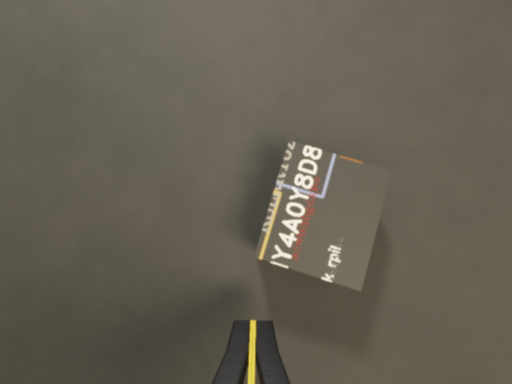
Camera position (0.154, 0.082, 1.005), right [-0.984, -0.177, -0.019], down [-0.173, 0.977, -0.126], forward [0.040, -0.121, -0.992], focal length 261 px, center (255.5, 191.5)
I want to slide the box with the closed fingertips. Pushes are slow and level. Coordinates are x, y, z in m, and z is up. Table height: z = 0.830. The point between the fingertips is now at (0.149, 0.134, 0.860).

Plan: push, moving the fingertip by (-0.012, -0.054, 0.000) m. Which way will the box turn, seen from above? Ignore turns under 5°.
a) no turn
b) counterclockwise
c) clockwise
c

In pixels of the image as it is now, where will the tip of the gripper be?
(293, 227)

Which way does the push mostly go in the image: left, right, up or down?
up
